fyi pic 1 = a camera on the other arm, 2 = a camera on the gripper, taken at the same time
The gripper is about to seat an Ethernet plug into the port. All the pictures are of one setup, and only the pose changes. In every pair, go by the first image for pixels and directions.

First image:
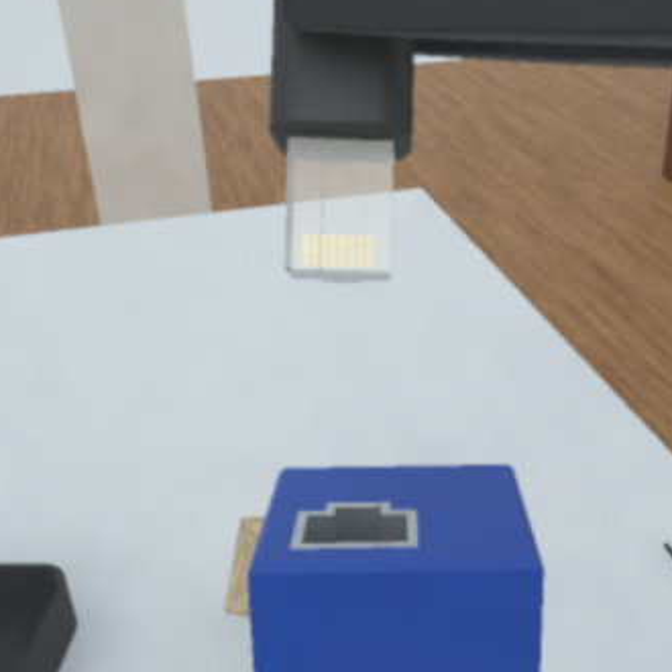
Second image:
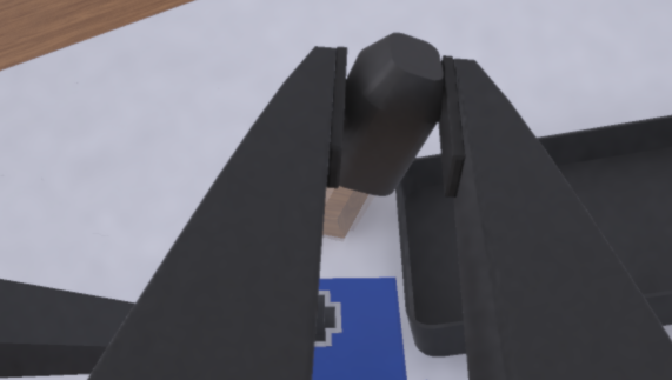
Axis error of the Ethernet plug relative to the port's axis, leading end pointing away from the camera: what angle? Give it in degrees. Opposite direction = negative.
-20
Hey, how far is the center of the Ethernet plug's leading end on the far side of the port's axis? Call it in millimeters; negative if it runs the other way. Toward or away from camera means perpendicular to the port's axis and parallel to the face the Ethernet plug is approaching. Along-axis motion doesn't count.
3.2
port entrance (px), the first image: [356, 528]
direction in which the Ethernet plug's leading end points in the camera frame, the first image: [-0.02, 1.00, -0.07]

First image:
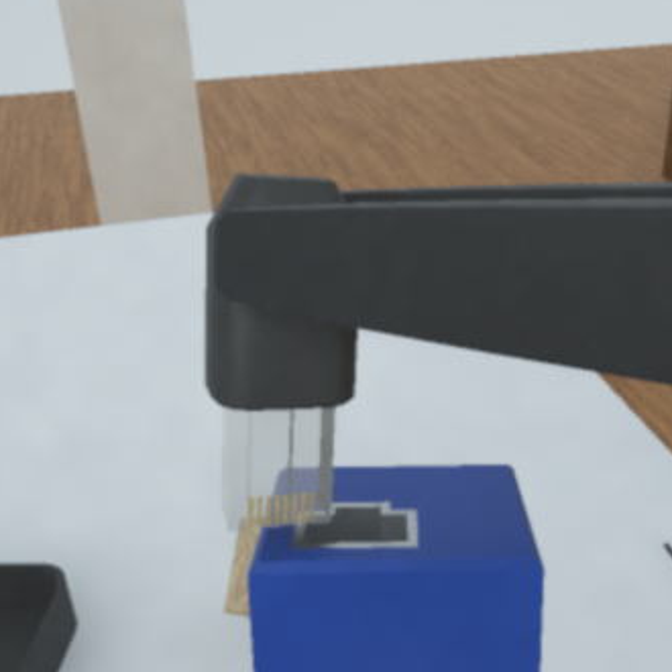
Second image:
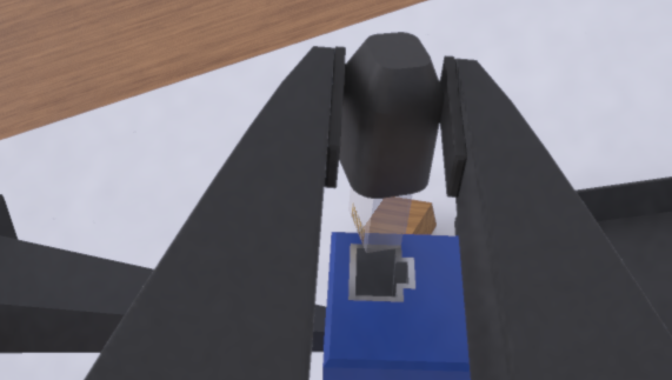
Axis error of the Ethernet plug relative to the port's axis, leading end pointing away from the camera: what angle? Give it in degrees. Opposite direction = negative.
-3
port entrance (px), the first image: [356, 528]
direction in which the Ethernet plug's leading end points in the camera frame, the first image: [-0.06, 0.97, 0.22]

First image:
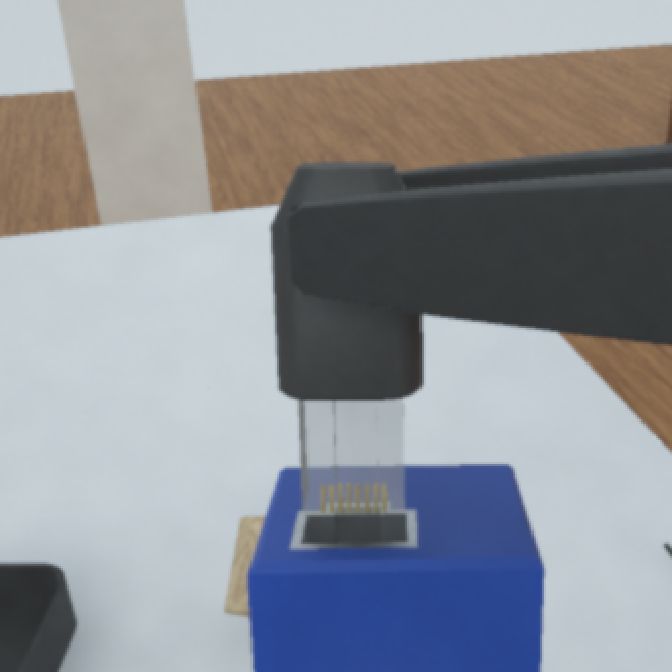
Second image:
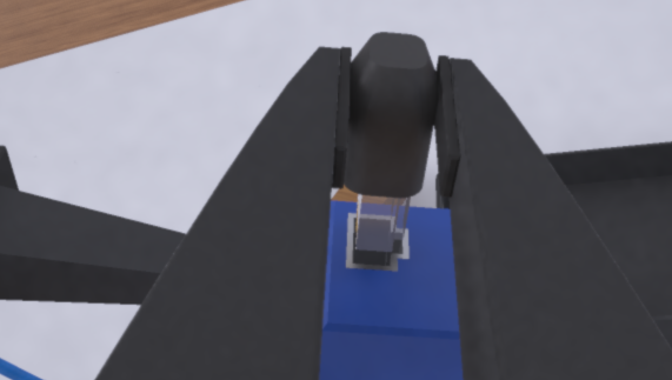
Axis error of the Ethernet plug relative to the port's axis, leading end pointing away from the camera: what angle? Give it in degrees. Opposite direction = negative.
0
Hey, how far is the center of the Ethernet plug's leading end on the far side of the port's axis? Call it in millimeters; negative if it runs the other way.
0.0
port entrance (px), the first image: [356, 528]
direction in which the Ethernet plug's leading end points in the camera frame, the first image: [0.00, 0.96, 0.27]
